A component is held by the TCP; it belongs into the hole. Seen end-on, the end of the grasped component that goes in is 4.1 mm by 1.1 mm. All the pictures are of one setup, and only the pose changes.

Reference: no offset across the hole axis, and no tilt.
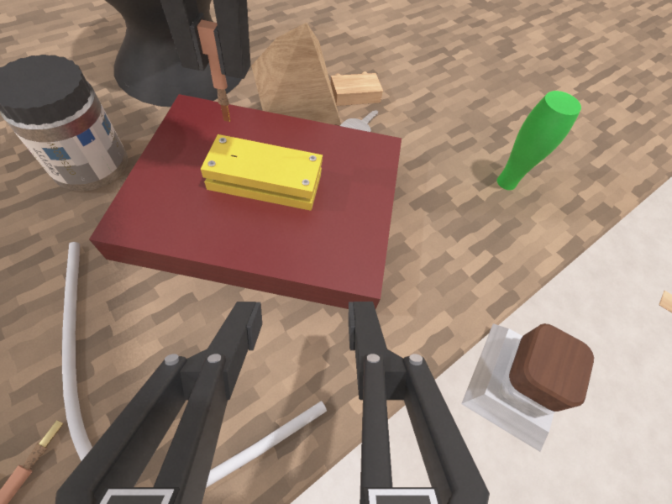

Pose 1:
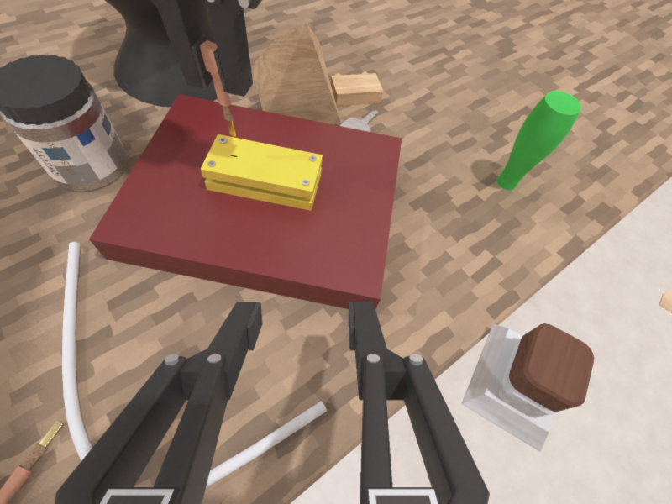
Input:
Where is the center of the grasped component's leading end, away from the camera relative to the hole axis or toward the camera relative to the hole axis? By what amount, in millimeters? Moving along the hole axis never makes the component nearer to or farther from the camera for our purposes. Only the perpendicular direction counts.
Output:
toward, 1 mm
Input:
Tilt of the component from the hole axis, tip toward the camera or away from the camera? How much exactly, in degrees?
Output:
toward, 2°
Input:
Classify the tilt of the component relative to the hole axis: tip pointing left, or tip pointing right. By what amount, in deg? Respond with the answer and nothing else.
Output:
right, 3°
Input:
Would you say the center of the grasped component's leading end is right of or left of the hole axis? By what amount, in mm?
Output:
right, 2 mm
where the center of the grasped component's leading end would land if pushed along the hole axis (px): (237, 156)
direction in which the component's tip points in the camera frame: [-0.02, 0.53, 0.85]

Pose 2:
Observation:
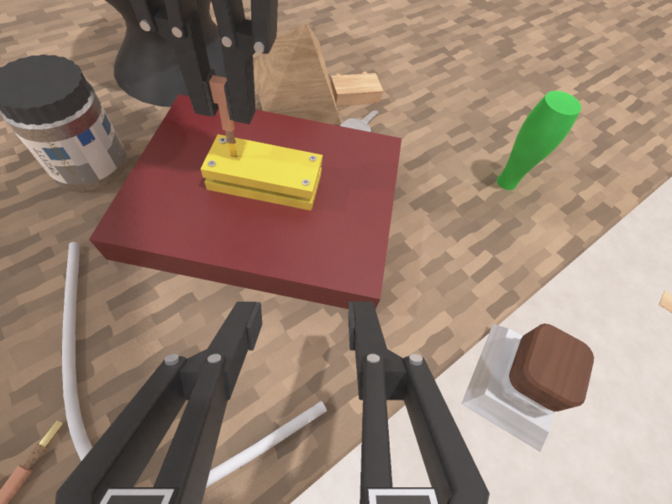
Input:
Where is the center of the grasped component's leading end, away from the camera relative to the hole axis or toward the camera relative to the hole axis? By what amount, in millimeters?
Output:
0 mm
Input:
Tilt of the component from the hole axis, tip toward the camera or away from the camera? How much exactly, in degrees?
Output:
0°
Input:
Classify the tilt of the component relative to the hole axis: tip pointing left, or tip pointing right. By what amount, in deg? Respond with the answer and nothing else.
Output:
0°
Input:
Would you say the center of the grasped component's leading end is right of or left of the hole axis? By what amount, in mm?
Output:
0 mm
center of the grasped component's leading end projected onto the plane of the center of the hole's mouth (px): (234, 156)
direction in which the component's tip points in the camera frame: [-0.09, 0.51, 0.86]

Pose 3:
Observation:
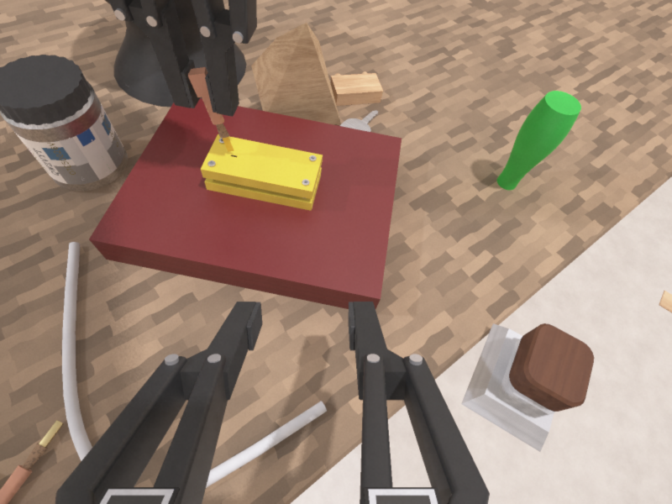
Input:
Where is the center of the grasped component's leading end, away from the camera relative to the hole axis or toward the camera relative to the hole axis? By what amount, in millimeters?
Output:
away, 2 mm
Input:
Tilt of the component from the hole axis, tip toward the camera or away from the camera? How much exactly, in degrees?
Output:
toward, 4°
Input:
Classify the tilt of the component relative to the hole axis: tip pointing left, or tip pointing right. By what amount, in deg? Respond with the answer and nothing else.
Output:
right, 10°
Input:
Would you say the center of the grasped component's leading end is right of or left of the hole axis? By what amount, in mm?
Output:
left, 1 mm
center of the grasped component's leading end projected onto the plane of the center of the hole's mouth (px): (231, 154)
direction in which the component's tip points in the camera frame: [0.09, 0.53, 0.84]
